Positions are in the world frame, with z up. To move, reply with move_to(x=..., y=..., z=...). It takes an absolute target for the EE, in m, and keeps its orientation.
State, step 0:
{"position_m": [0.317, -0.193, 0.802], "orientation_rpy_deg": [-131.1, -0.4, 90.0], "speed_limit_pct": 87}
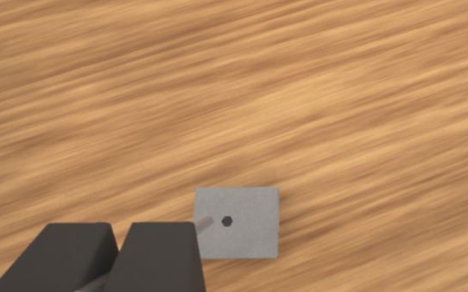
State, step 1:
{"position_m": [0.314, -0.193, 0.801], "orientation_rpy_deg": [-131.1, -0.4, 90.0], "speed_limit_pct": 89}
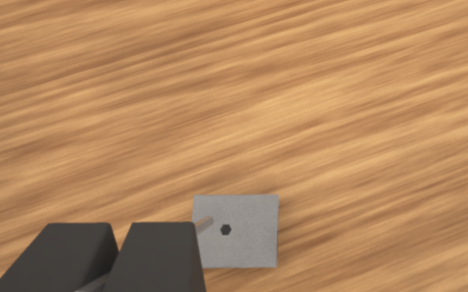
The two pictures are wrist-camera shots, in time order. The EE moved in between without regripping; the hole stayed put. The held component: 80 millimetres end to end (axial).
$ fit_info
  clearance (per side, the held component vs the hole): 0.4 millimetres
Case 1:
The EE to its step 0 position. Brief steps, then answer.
Now at [0.314, -0.193, 0.801]
Move by [0.003, 0.000, 0.001]
x: 0.314 + 0.003 = 0.317
y: -0.193 + 0.000 = -0.193
z: 0.801 + 0.001 = 0.802
Answer: move_to(x=0.317, y=-0.193, z=0.802)

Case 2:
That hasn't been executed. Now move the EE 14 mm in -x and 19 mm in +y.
move_to(x=0.300, y=-0.174, z=0.801)
